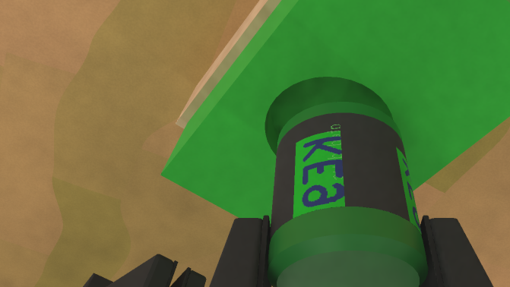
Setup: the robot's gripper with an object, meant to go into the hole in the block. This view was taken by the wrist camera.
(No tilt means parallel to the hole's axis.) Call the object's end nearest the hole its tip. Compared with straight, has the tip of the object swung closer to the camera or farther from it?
closer

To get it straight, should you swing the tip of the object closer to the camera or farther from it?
farther

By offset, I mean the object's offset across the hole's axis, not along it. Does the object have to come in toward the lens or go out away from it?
out

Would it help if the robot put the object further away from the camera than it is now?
Yes

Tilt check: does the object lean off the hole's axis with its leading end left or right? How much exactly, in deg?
left, 4 deg

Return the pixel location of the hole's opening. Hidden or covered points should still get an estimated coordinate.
(329, 132)

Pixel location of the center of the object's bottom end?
(339, 140)

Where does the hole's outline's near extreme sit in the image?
(330, 76)

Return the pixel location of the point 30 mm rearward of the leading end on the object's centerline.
(345, 249)

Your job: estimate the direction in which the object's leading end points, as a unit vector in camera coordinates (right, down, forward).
[0.00, -0.66, 0.75]

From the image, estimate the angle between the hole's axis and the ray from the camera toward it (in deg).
38 deg

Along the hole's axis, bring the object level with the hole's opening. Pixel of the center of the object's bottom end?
(339, 129)
